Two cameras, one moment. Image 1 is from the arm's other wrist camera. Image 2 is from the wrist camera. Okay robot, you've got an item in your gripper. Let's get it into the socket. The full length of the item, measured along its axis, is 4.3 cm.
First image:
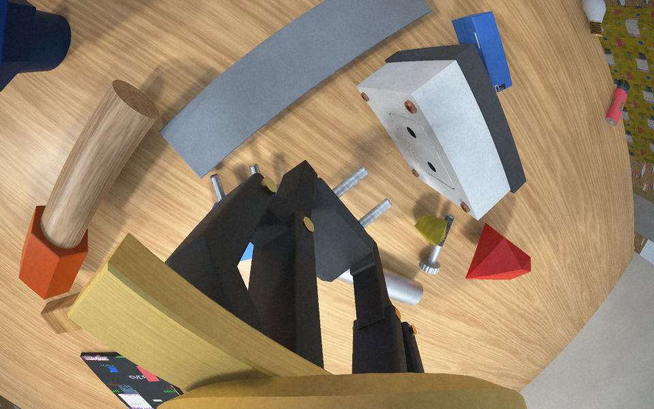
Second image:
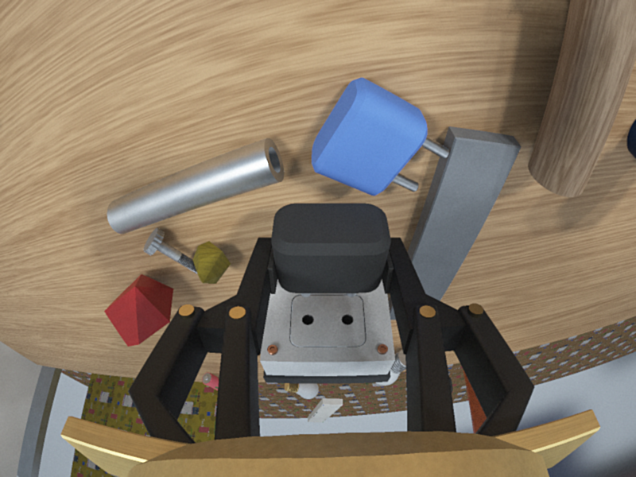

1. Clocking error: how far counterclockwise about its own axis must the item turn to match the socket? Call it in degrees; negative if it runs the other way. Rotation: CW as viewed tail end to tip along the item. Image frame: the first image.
0

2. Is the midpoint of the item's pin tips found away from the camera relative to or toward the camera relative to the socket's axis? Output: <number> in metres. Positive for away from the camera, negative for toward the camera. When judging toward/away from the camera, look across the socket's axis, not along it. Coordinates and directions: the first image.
0.0001
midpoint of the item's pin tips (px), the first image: x=378, y=185
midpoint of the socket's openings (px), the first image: x=422, y=150
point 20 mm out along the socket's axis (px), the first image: x=385, y=179
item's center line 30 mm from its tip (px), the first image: x=321, y=231
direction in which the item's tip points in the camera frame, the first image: [0.77, -0.63, -0.09]
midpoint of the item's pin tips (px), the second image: x=328, y=293
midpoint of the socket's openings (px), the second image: x=327, y=319
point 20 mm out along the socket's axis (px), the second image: x=328, y=298
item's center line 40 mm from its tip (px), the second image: x=330, y=228
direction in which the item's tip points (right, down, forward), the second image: [0.00, 0.65, 0.76]
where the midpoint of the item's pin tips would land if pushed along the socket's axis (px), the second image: x=327, y=319
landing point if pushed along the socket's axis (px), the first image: x=421, y=150
